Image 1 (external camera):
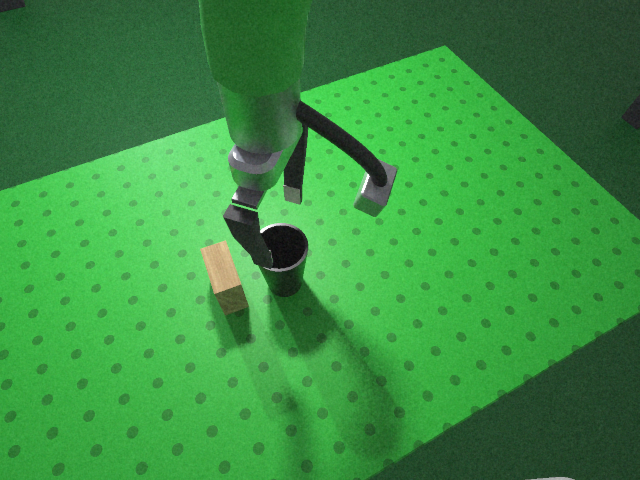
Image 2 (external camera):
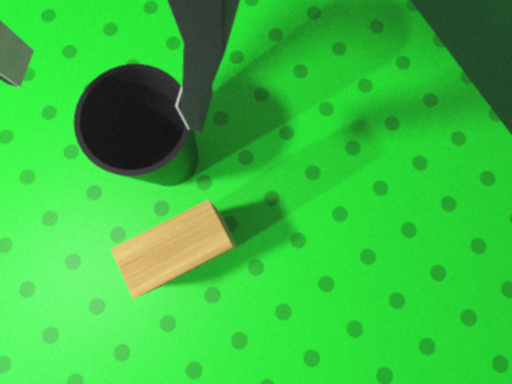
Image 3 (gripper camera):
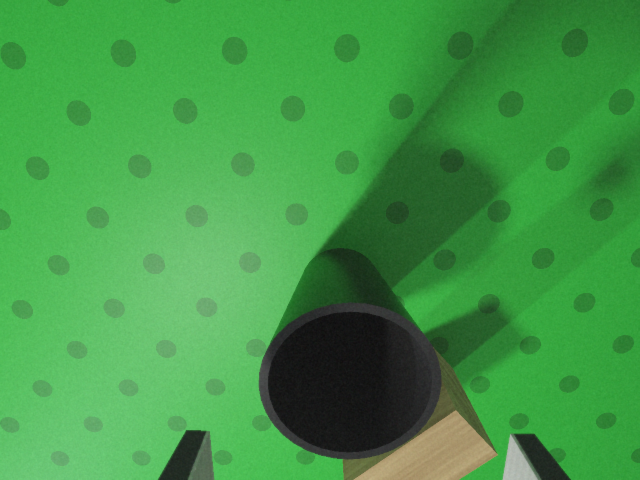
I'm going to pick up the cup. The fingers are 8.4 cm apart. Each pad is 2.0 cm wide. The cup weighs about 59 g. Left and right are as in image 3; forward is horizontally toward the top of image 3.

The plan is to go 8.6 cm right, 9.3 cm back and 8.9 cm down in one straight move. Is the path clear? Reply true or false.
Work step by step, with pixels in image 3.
Path of the gripper's tip: (358, 460) to (493, 464)
Height above the table: 13.2 cm to 4.3 cm
After 6.3 cm, a finger hits the cup at (328, 456).
Answer: false
